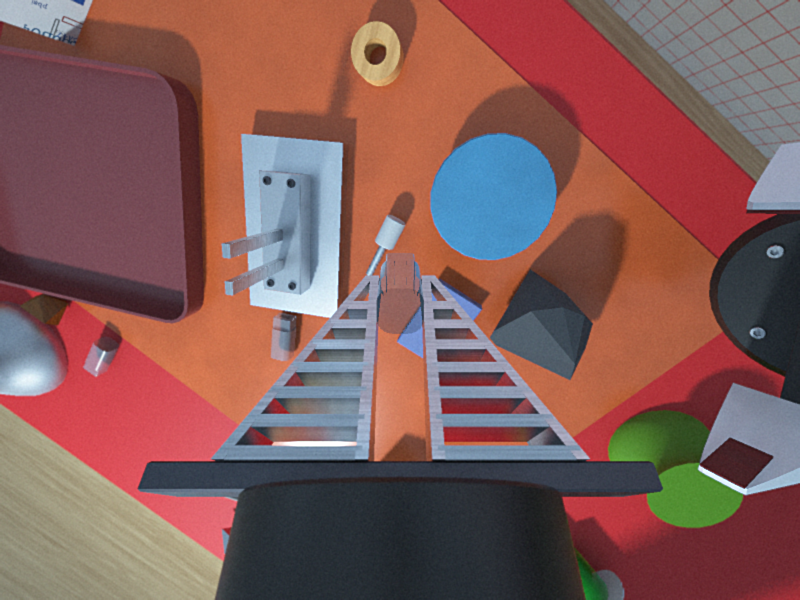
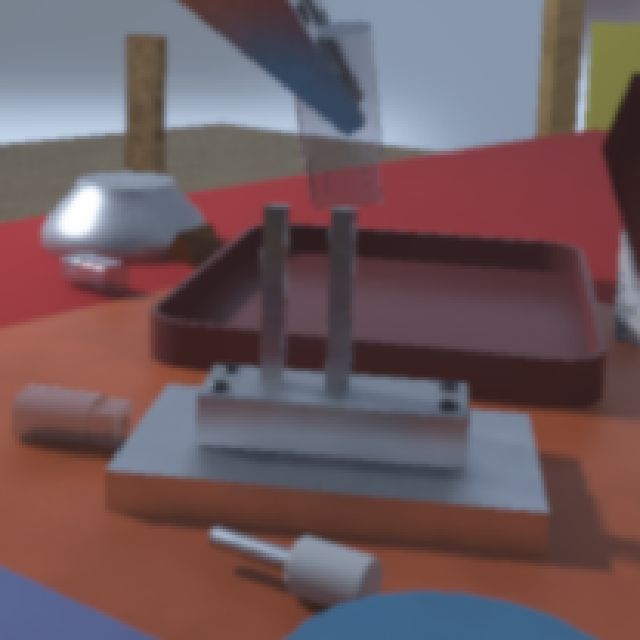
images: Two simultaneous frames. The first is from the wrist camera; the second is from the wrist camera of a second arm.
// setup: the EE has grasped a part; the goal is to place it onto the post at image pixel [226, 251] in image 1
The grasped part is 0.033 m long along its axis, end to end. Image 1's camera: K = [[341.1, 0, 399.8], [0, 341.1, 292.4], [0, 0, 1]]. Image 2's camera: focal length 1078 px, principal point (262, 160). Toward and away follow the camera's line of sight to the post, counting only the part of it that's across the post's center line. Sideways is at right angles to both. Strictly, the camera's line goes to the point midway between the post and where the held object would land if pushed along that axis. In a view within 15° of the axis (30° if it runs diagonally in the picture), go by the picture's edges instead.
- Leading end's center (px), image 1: (400, 269)
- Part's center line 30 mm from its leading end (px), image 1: (400, 306)
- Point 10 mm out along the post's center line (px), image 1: (211, 255)
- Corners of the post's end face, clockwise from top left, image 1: (221, 243), (229, 244), (230, 258), (222, 257)
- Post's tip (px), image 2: (343, 208)
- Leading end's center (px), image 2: (347, 198)
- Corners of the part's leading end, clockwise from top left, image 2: (313, 192), (381, 186), (383, 204), (312, 210)
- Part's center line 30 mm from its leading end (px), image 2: (331, 46)
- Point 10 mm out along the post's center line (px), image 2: (345, 173)
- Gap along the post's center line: 19.1 mm
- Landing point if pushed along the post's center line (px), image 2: (344, 293)
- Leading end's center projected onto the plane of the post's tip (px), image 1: (407, 258)

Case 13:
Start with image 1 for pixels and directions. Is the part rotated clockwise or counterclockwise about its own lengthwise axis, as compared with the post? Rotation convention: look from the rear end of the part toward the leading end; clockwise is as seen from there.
Counterclockwise

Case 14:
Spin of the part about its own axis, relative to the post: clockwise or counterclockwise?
Counterclockwise

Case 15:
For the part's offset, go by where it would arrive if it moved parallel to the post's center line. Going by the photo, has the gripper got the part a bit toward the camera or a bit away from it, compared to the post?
A bit toward the camera, 77.4 mm.

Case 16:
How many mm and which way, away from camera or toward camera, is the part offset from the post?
77.4 mm toward the camera.

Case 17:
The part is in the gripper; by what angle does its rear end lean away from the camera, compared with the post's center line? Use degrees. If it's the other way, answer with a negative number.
-5

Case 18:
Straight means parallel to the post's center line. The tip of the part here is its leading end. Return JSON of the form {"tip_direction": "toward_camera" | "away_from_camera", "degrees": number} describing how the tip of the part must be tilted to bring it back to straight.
{"tip_direction": "toward_camera", "degrees": 5}

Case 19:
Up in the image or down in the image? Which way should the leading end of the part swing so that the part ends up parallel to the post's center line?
Down

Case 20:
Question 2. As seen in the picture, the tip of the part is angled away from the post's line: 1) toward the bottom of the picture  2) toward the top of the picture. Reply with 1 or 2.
2
